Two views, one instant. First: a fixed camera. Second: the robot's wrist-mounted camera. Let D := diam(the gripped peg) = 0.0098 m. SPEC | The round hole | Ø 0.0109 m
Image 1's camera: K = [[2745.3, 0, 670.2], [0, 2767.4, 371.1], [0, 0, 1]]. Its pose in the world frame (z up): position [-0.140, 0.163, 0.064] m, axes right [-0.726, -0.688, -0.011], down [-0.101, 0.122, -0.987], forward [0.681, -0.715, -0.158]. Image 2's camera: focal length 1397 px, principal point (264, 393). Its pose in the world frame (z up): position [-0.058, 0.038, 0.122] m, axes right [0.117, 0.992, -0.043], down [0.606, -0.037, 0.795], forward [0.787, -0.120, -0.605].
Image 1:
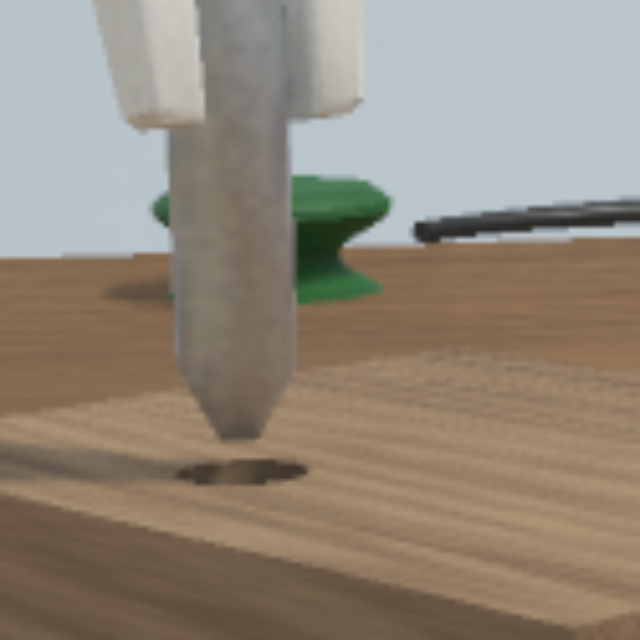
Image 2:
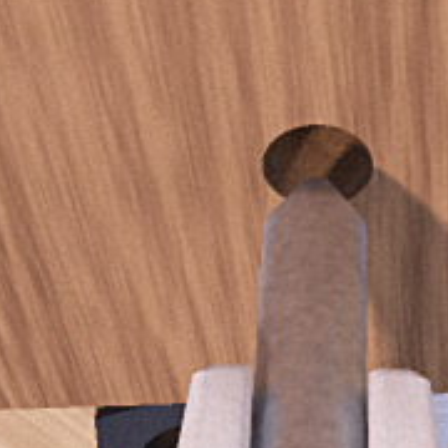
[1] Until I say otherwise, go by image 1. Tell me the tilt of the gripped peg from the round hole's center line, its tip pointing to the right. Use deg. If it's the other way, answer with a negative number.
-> 0
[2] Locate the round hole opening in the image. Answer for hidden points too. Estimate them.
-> (242, 472)
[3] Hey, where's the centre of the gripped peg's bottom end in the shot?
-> (240, 438)
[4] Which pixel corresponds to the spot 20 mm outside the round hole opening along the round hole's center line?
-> (233, 226)
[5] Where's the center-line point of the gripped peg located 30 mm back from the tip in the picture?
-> (225, 66)
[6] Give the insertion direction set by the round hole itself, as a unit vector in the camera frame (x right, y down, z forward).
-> [0.01, 0.99, 0.16]
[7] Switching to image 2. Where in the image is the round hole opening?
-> (317, 166)
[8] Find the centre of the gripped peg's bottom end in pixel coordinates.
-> (315, 188)
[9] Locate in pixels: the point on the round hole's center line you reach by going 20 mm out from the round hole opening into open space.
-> (313, 322)
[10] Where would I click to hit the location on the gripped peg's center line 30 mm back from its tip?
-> (309, 441)
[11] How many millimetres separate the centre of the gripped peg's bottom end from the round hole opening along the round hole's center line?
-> 3 mm
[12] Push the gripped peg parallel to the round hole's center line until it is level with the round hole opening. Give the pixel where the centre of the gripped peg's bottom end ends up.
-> (316, 169)
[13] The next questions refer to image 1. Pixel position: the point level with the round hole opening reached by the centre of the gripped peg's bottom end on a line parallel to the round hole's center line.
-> (241, 471)
